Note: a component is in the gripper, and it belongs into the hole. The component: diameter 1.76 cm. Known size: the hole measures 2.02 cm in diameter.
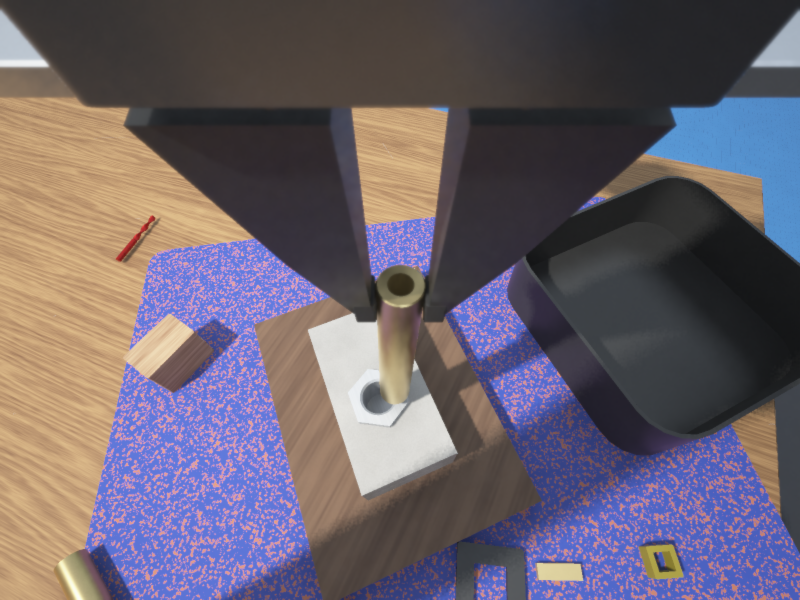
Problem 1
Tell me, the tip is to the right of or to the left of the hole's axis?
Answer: right
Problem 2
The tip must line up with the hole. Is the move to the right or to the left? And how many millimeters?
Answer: 10.4 mm left
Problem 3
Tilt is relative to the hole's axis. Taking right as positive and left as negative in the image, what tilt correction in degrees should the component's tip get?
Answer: 4°
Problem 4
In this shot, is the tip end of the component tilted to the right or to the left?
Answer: It's tilted to the left.
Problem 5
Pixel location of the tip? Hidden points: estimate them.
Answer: (394, 389)
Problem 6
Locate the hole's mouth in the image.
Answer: (378, 396)
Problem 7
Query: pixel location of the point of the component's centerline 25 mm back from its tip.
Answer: (395, 375)
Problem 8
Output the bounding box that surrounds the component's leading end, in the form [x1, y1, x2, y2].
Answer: [380, 375, 409, 404]
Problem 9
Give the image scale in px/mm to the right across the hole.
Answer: 1.6
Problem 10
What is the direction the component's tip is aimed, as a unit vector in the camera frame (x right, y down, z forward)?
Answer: [-0.03, 0.50, 0.86]
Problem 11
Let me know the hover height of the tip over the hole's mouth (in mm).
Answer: 8.3
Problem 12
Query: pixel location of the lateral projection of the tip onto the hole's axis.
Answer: (377, 392)
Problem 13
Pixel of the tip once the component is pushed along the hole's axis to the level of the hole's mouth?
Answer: (395, 393)
